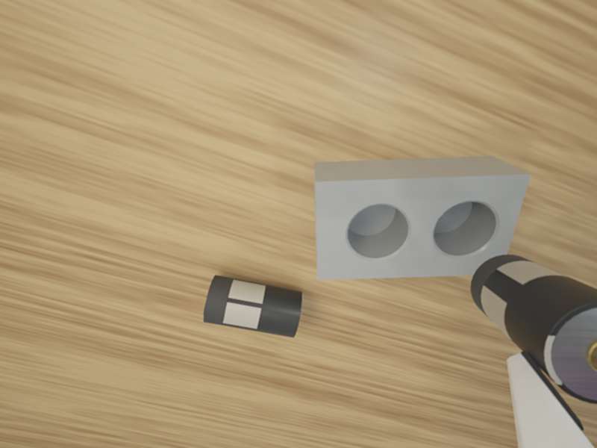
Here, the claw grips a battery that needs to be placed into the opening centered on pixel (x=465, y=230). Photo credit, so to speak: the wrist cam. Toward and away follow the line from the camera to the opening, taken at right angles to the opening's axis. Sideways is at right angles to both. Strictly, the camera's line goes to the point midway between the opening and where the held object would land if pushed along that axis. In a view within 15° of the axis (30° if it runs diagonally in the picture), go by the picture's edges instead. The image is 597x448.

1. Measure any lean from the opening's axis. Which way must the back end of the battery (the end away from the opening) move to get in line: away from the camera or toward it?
Away from the camera
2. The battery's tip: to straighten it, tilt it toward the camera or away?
Toward, by 20°.
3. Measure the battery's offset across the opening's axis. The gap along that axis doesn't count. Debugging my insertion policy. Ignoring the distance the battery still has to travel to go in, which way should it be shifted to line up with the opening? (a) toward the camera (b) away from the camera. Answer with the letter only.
a
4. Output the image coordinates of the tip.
(505, 287)
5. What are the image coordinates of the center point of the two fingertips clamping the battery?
(577, 333)
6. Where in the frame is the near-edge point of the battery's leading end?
(481, 263)
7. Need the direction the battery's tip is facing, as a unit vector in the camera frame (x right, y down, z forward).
[0.15, -0.13, 0.98]
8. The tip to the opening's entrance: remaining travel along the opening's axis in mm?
23.2 mm
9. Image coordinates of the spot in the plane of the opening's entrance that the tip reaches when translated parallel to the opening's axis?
(476, 255)
